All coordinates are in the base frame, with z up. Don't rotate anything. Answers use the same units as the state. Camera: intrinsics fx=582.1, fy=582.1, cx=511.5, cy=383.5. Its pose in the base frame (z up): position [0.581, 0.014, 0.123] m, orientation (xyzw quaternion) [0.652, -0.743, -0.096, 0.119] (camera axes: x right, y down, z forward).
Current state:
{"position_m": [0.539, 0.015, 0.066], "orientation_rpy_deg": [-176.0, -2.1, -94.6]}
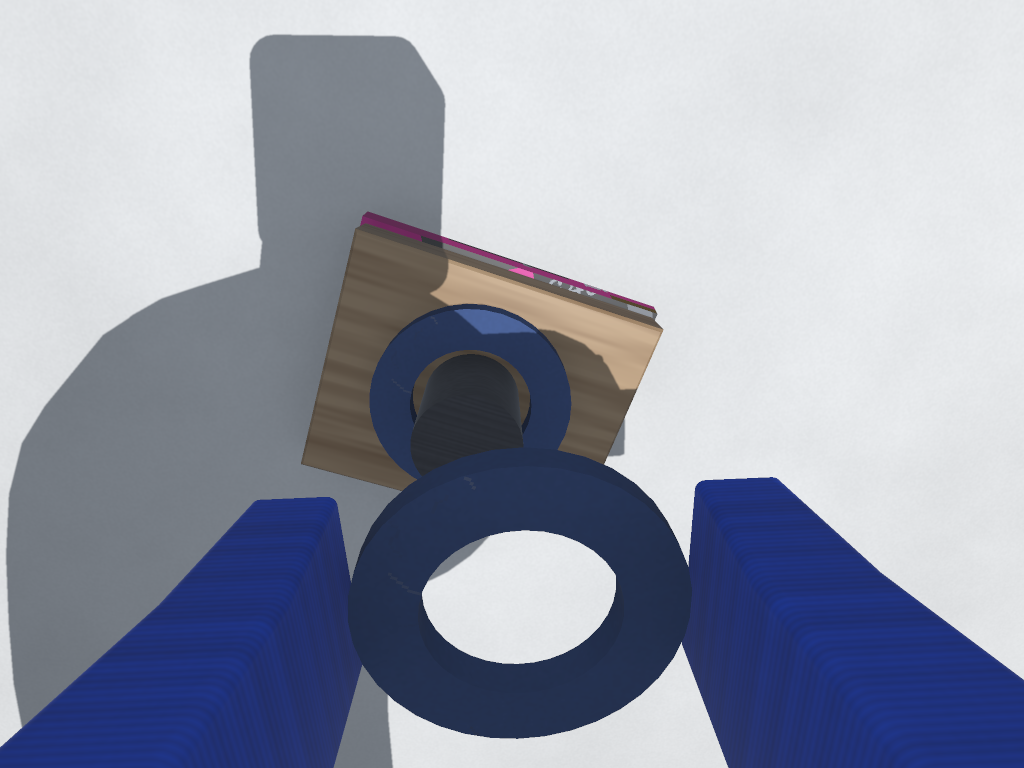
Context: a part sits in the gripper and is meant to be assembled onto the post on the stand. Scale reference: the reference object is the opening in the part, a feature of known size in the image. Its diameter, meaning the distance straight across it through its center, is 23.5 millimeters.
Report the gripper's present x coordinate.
0.539 m
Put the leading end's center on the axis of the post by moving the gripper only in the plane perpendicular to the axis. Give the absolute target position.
[0.543, 0.022, 0.066]
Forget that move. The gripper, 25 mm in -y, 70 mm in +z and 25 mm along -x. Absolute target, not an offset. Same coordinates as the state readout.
[0.514, -0.010, 0.136]
